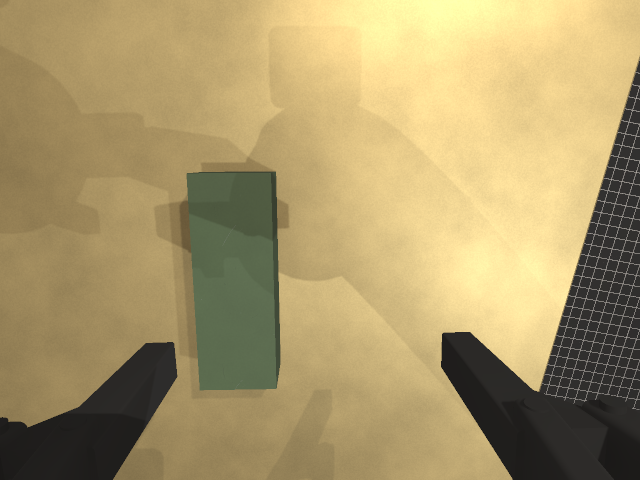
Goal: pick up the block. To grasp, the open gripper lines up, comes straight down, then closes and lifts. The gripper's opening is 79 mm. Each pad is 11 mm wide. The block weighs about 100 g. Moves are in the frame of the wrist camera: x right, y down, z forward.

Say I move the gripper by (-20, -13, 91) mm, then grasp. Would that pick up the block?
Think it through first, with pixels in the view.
Open fingertips: (197, 284) and (351, 279)
Their height above the table: 11 mm
Way in: clear.
The fingers overlap it by 18 mm from their tips.
Width at the pads: 37 mm
Once gripped, the pads press on it head-on.
Weight: about 100 g
Center of mass: (238, 278), 3 mm horizontally from the middle of where it's gripped
The pads can hold that.
Answer: Yes

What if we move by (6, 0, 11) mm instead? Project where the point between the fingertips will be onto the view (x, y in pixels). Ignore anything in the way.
(328, 346)

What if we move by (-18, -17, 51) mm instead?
(269, 282)

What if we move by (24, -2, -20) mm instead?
(404, 367)

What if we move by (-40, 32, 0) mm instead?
(174, 463)

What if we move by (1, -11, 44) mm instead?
(313, 298)

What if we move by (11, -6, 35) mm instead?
(340, 313)

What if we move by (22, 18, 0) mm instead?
(384, 416)

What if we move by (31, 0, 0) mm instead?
(414, 355)
